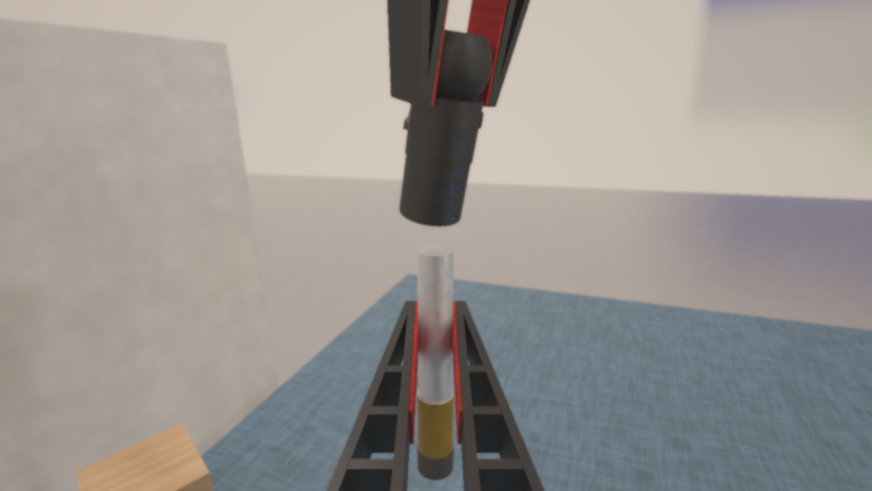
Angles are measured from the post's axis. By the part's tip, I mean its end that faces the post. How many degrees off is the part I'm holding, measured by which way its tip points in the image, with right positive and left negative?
-8.4°
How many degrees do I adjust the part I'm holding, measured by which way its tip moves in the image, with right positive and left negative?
8.4°
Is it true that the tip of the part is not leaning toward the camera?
Yes
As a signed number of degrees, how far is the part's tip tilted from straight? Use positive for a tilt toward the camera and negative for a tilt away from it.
-8.0°
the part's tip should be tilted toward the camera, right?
yes
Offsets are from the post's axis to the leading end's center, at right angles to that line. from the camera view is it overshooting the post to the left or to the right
to the left
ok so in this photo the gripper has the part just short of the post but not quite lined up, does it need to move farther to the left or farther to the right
farther to the right
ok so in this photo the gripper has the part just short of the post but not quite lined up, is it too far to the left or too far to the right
too far to the left
